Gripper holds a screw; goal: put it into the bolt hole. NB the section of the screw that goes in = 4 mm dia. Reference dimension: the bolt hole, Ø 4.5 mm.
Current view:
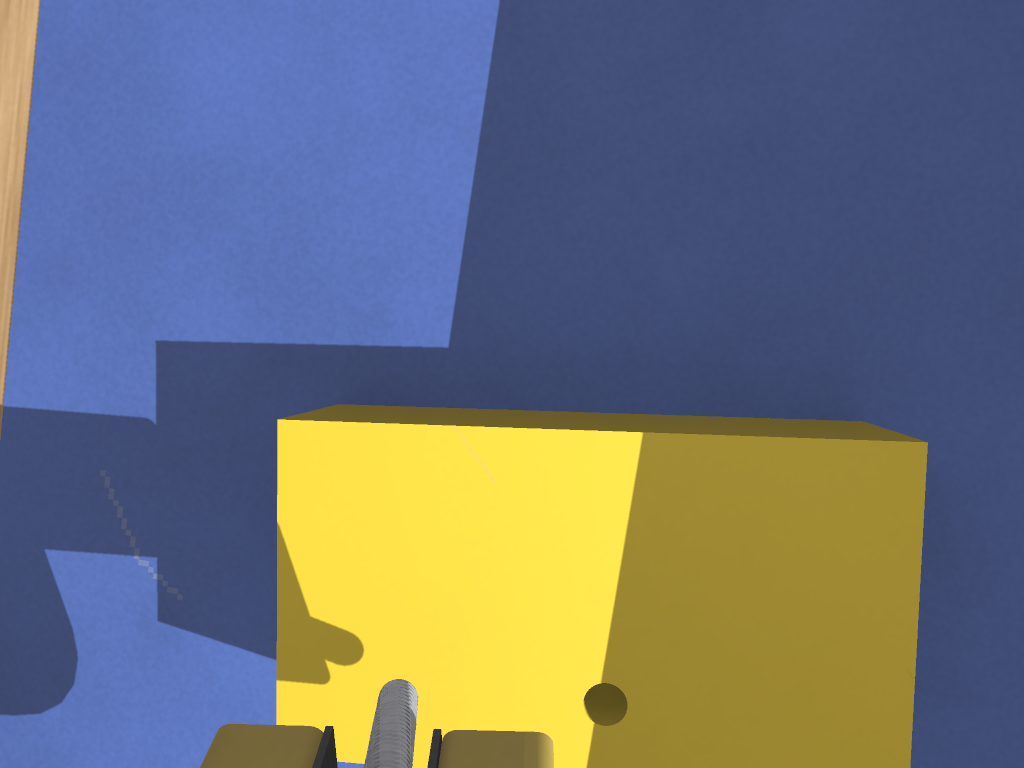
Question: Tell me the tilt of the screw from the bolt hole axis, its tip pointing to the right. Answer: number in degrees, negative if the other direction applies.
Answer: -11

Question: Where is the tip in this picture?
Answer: x=398, y=697

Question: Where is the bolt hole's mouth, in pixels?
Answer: x=605, y=704

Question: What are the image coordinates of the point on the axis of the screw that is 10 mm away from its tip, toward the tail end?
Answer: x=390, y=751

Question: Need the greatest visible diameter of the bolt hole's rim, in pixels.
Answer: 45

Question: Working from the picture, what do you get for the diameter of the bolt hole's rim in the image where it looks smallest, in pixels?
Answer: 42

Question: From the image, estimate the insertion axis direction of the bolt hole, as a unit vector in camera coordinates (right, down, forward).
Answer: [0.12, -0.06, 0.99]

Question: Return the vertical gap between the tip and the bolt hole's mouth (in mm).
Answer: 6

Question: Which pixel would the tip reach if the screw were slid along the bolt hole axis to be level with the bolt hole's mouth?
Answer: x=412, y=672

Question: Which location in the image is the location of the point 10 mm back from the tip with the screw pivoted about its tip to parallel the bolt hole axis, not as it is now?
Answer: x=368, y=750
